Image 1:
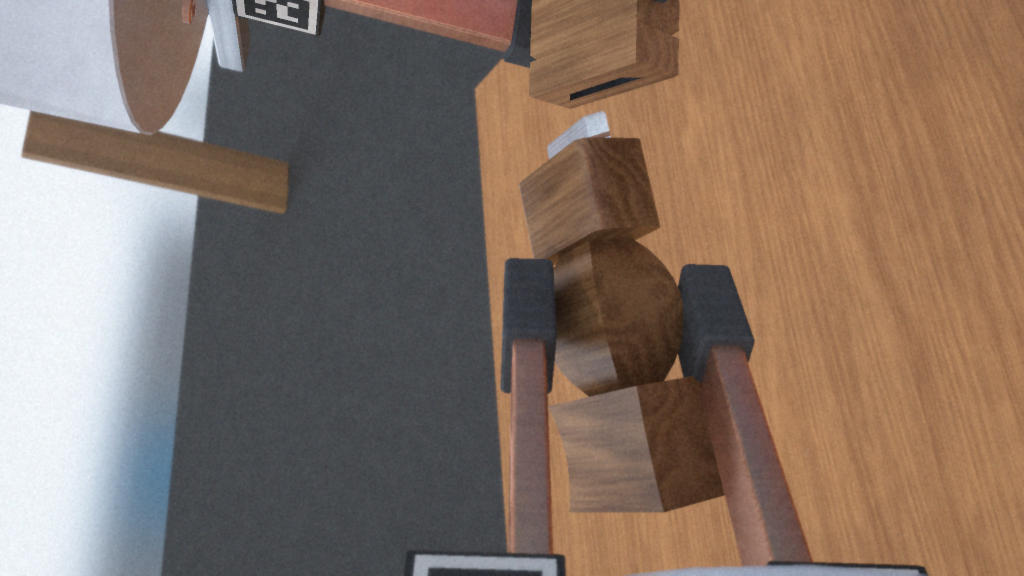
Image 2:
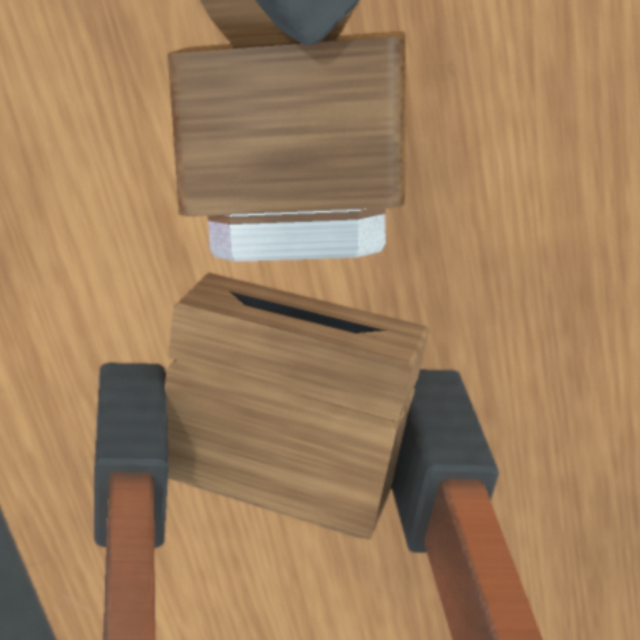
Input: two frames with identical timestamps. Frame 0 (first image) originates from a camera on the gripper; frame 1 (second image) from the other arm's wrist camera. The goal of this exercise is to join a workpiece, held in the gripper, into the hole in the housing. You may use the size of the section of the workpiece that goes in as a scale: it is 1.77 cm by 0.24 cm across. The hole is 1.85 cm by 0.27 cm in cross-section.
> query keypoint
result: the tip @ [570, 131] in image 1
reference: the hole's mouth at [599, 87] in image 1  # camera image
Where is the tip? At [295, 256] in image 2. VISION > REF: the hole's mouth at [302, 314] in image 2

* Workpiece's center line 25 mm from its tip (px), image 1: [600, 271]
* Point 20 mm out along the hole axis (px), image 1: [597, 198]
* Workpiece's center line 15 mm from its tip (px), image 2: [290, 104]
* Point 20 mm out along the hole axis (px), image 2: [333, 138]
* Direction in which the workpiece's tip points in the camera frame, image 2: [0.08, 0.94, 0.33]
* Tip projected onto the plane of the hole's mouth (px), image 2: [281, 339]
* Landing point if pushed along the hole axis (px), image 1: [571, 78]

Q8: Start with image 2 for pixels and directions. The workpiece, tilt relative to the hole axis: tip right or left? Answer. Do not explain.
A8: Right

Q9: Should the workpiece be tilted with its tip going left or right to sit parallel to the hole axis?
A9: Left

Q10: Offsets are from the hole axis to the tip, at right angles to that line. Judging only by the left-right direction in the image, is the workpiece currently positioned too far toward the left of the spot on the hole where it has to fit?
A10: Yes

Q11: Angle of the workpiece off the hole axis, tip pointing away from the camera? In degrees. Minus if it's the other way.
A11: -8.7

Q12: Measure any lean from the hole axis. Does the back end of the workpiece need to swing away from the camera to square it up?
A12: No

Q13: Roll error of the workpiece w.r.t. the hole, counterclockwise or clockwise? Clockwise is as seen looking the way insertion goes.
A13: Counterclockwise

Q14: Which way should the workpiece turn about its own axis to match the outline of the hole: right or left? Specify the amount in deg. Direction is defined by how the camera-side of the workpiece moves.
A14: 11.5° left

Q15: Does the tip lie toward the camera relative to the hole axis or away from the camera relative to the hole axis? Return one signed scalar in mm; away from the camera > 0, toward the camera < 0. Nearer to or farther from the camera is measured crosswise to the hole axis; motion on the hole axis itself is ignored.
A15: -7.0

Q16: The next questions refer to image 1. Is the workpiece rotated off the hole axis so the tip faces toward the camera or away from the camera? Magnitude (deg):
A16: 5.0° away

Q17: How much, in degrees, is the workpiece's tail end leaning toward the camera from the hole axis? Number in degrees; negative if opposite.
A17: +5.0
